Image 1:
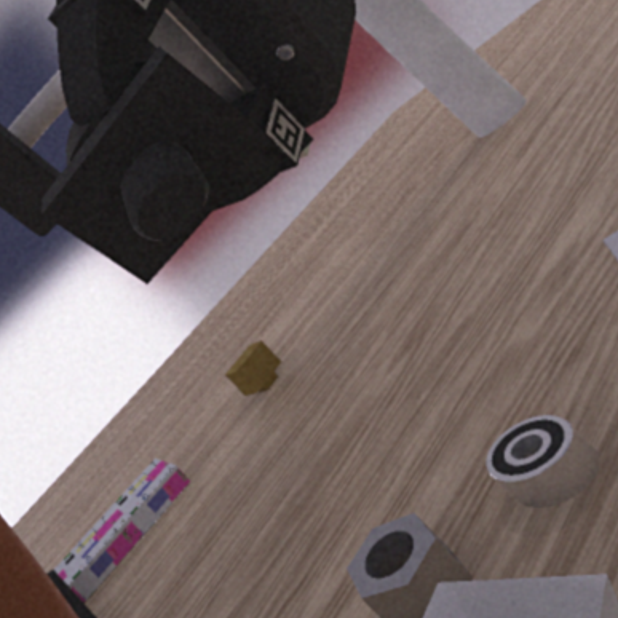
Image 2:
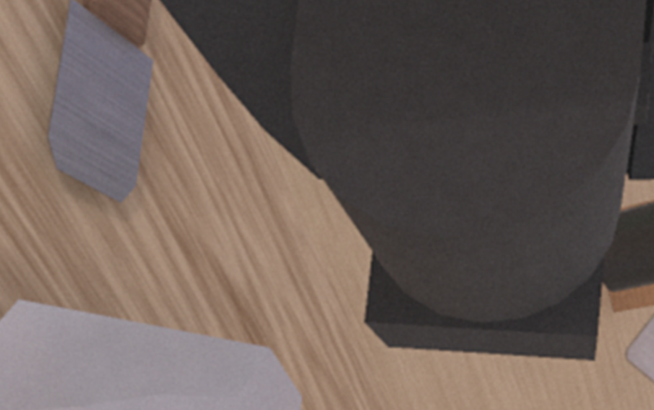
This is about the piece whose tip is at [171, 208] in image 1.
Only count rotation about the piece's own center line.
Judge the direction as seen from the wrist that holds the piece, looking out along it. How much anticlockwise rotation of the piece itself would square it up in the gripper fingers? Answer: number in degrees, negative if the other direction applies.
5.3
